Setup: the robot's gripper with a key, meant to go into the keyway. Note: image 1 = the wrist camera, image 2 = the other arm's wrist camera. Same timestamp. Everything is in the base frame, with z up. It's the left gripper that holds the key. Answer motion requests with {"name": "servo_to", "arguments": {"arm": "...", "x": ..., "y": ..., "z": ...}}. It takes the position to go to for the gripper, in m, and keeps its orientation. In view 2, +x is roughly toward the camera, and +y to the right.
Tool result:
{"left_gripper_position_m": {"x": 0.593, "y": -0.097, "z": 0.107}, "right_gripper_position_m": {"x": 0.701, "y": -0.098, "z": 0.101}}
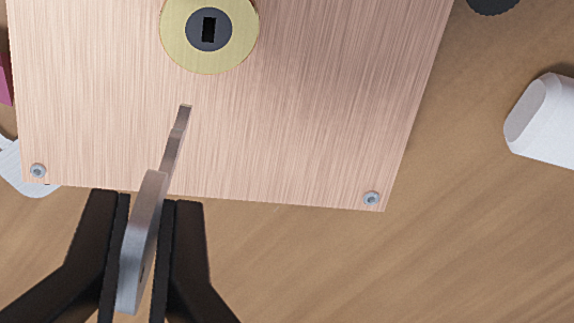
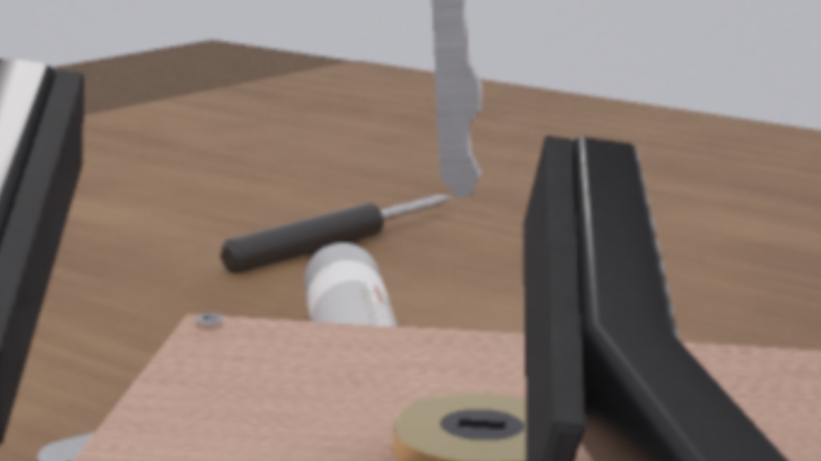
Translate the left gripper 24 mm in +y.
{"name": "servo_to", "arguments": {"arm": "left", "x": 0.593, "y": -0.073, "z": 0.107}}

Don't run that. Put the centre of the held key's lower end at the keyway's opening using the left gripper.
{"name": "servo_to", "arguments": {"arm": "left", "x": 0.597, "y": -0.093, "z": 0.074}}
